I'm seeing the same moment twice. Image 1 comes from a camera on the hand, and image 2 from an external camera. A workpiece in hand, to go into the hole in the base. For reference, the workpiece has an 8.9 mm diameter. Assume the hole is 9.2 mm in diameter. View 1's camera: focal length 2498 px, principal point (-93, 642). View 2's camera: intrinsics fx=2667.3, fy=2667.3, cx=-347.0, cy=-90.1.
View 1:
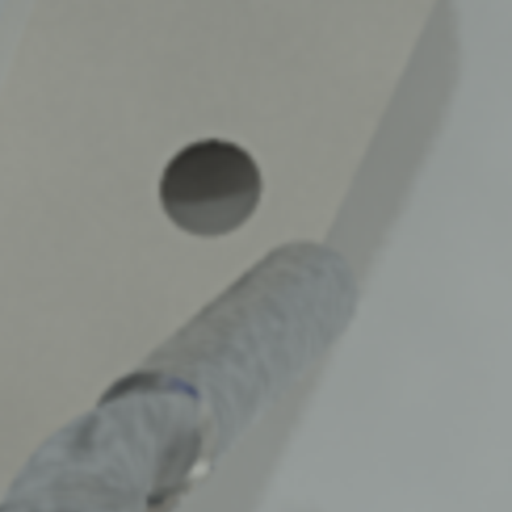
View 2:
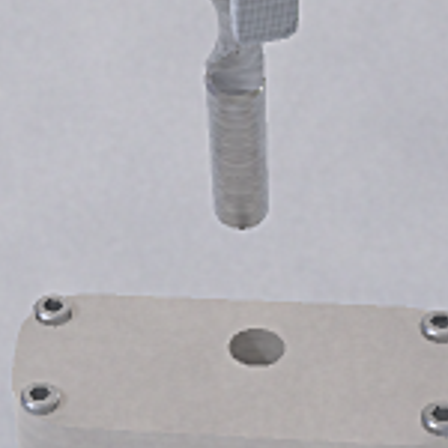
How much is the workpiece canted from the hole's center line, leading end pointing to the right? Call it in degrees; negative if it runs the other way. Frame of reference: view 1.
18.1

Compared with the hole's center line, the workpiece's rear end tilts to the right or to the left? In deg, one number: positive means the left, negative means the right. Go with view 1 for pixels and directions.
18.1

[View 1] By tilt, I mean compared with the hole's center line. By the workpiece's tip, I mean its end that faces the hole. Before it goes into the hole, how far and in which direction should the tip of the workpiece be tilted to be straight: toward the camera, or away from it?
12.6° toward the camera

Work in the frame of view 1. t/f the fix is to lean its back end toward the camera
false
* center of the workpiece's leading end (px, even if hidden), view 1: (306, 292)
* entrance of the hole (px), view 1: (210, 188)
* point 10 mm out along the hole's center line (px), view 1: (218, 227)
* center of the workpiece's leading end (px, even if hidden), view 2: (241, 207)
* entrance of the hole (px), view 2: (256, 347)
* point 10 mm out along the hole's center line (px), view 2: (255, 301)
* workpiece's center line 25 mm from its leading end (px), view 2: (237, 130)
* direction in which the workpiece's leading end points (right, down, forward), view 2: [0.20, 0.57, 0.80]
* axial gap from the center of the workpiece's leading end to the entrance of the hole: 25 mm
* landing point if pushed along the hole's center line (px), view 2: (245, 323)
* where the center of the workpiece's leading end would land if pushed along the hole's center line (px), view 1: (278, 188)
